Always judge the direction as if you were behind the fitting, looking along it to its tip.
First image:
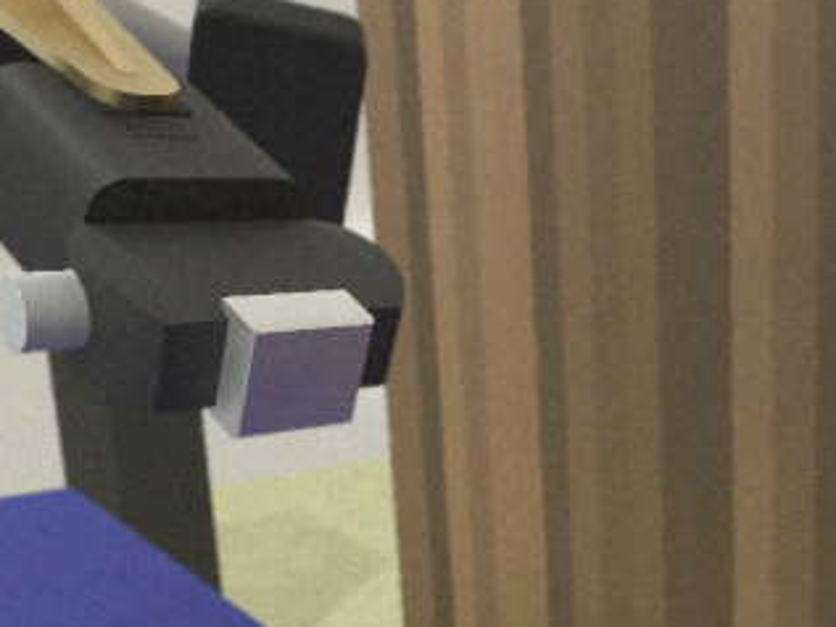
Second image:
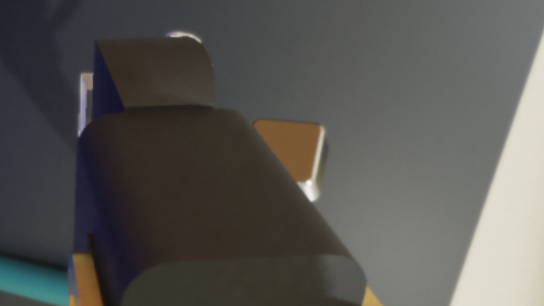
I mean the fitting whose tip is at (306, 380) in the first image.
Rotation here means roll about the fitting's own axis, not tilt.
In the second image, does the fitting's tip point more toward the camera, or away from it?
Away
